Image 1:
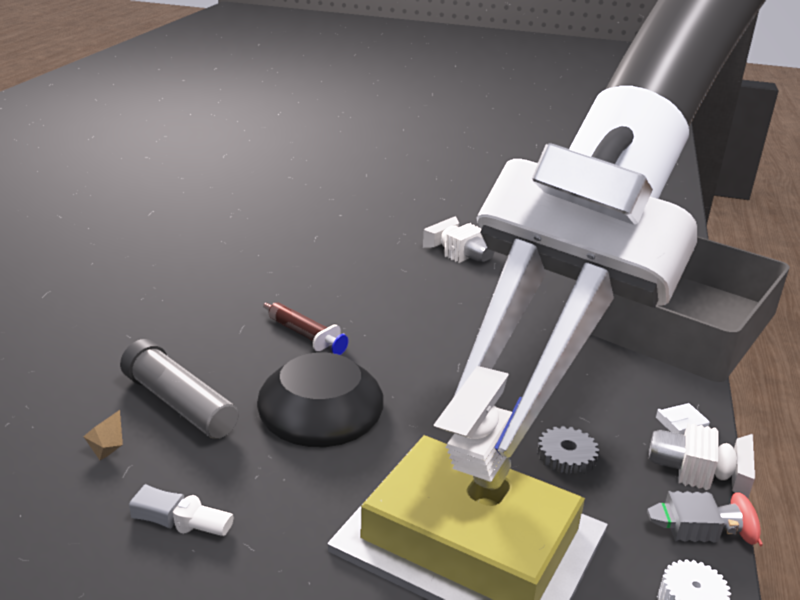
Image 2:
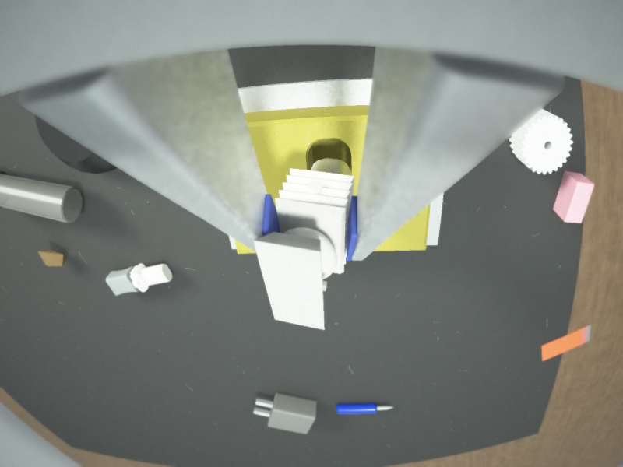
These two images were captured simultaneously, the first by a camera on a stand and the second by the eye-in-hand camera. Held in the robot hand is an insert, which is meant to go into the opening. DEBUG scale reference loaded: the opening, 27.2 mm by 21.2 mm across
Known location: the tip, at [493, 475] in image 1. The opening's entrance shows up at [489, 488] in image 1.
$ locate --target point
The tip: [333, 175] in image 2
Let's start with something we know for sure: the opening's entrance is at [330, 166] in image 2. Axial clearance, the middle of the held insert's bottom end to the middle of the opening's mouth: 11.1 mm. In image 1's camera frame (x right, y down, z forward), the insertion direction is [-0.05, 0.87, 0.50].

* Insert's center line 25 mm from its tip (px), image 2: [320, 212]
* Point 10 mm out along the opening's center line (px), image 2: [329, 174]
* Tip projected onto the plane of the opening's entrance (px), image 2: [334, 167]
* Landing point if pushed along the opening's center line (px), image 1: [492, 489]
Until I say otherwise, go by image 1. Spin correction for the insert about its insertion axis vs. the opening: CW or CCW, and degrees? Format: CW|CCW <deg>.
CCW 4.7
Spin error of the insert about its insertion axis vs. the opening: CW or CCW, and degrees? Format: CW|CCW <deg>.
CW 4.7
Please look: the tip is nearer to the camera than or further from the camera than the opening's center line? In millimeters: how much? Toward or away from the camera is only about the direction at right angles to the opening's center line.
1 mm nearer
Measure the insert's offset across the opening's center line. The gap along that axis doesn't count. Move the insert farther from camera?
Yes
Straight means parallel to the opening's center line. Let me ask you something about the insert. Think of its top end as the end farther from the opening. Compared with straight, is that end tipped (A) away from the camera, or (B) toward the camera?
B
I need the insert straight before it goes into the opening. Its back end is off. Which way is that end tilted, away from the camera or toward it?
Toward the camera.
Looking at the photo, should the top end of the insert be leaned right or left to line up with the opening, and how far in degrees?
Right, 15.3°
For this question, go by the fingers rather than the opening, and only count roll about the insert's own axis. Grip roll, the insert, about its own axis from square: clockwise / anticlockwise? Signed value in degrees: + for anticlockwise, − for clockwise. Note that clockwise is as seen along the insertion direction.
1.5
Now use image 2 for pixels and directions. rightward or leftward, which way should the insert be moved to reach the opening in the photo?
leftward
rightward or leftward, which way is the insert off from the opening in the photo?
rightward
